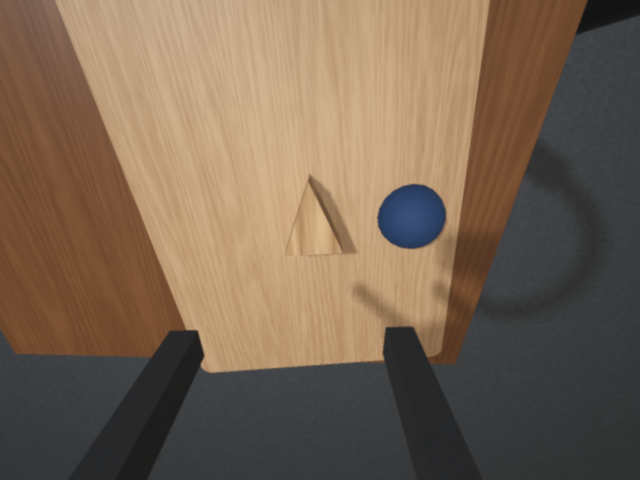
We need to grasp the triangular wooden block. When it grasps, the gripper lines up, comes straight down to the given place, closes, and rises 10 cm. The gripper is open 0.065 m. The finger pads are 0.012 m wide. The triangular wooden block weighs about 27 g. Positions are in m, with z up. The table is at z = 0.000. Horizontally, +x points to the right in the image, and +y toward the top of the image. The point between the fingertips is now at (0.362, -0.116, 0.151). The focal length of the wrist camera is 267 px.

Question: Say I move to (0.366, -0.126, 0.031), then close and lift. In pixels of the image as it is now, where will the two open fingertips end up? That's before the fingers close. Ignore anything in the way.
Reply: (269, 232) and (352, 231)

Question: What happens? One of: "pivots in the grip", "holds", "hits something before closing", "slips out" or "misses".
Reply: slips out

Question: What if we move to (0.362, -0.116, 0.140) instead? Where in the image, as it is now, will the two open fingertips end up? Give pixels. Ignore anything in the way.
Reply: (214, 317) and (376, 314)

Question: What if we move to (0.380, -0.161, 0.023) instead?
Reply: (291, 265) and (365, 264)

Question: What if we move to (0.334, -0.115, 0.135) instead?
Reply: (150, 310) and (307, 307)

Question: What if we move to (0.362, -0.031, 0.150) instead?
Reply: (137, 62) and (417, 59)

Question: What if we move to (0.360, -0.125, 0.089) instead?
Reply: (244, 270) and (355, 269)

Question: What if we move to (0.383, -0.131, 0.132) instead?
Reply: (272, 331) and (415, 328)

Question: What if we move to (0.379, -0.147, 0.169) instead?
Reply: (250, 442) and (434, 439)

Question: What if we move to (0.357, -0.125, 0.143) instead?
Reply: (203, 342) and (364, 339)
